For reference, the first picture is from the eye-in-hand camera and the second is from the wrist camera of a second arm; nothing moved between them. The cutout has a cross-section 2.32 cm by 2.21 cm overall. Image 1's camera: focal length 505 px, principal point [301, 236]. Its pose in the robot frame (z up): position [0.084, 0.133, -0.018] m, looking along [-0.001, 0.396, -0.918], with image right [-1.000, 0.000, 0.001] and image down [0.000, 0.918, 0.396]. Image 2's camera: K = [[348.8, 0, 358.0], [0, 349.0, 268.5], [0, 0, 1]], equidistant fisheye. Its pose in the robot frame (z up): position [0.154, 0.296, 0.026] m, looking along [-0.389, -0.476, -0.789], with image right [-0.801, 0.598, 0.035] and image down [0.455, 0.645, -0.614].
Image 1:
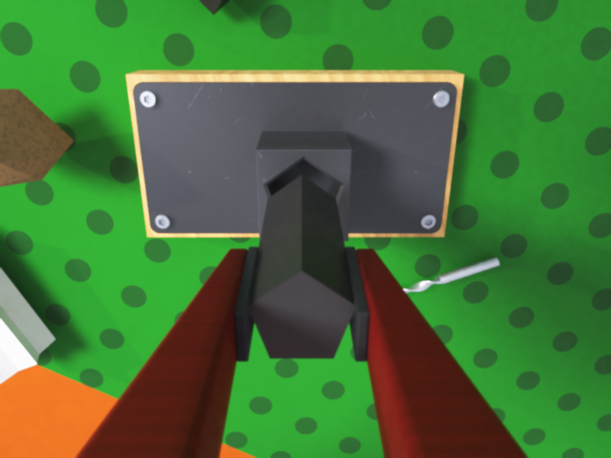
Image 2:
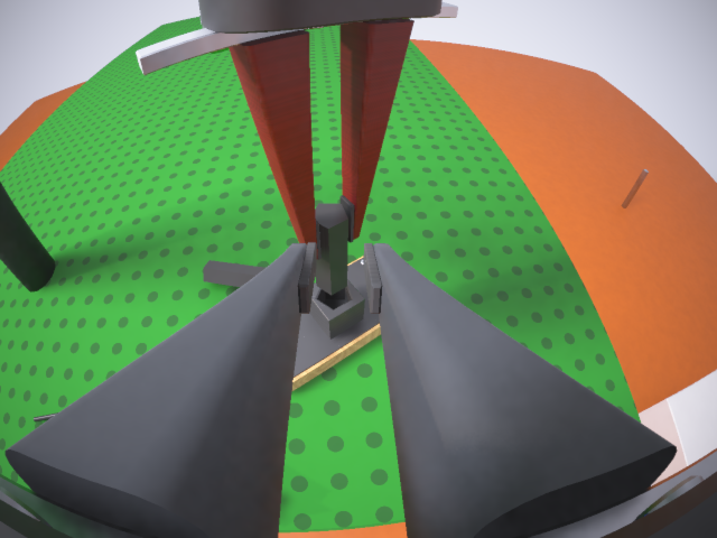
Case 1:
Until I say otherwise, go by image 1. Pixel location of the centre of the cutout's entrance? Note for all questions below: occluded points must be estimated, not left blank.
[303, 197]

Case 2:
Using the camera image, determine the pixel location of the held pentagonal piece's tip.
[301, 209]

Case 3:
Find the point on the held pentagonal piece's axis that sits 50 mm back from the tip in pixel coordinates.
[301, 295]

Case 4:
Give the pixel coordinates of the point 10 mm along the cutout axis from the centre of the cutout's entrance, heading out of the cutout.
[304, 208]

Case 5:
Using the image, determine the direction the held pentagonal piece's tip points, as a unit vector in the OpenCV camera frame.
[0.00, -0.40, 0.92]

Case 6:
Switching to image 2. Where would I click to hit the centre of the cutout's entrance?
[334, 293]

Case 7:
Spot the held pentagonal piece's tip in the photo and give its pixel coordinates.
[332, 281]

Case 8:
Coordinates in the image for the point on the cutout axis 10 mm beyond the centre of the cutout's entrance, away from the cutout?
[333, 285]

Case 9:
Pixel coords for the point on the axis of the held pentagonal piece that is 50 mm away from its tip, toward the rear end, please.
[329, 227]

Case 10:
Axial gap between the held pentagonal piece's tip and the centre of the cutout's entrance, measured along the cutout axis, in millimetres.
13 mm

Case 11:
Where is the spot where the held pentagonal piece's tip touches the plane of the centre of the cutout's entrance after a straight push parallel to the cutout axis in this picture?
[332, 293]

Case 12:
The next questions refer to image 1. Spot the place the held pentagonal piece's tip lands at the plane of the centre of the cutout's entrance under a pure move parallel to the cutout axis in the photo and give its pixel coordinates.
[301, 194]

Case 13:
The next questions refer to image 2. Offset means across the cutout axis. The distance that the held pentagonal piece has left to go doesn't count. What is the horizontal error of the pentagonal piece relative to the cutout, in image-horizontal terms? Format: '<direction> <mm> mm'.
left 1 mm

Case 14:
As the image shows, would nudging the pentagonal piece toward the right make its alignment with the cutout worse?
No

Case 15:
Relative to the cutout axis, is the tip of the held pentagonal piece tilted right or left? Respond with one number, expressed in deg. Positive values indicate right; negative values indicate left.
0.0

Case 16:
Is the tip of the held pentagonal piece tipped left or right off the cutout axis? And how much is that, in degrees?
0.0°

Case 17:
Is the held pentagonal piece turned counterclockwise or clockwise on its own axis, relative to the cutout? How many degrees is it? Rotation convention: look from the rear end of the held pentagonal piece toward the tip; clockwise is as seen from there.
0.0°

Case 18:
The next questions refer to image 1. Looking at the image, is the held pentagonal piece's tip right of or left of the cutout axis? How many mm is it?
Left, 1 mm

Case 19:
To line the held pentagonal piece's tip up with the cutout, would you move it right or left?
Right

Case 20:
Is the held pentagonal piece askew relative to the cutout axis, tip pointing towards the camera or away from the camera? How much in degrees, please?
0.0°

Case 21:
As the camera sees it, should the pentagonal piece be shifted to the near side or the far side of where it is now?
the far side

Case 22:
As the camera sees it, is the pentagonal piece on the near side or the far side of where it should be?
the near side
